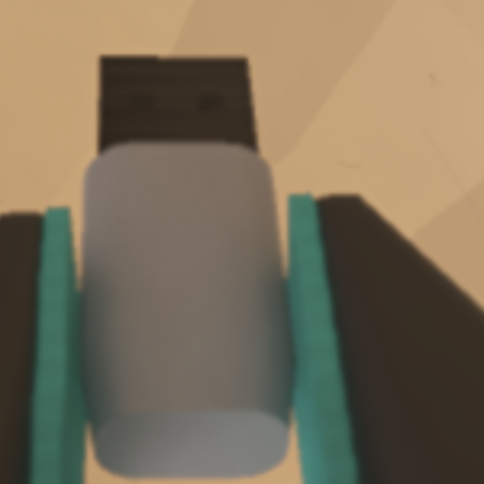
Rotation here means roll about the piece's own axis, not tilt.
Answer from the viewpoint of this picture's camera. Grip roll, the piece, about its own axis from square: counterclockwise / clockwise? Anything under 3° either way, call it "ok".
clockwise
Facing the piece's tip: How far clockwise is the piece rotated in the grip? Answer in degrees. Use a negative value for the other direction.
-5
